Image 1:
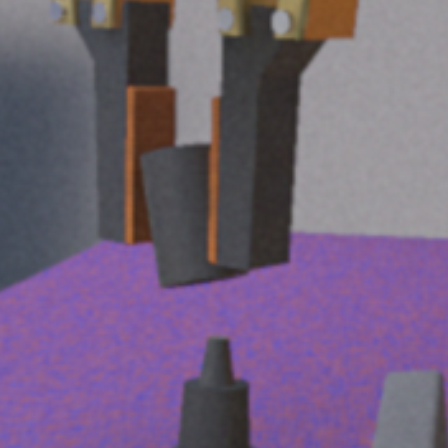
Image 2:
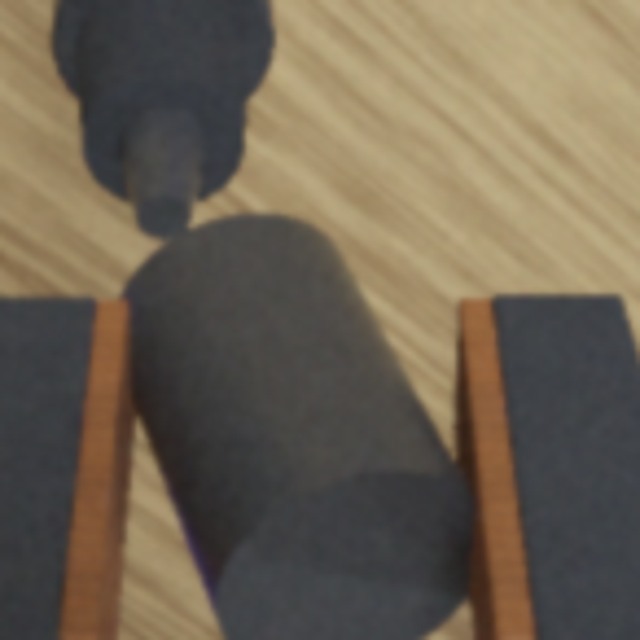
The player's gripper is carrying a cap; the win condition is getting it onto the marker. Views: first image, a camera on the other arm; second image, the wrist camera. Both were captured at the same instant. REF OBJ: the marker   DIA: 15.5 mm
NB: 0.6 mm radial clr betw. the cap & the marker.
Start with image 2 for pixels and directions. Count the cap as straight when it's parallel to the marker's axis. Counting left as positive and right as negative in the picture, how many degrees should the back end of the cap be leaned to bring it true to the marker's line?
15°
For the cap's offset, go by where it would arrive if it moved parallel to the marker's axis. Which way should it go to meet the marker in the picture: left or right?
Left
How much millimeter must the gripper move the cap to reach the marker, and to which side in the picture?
5.2 mm to the left
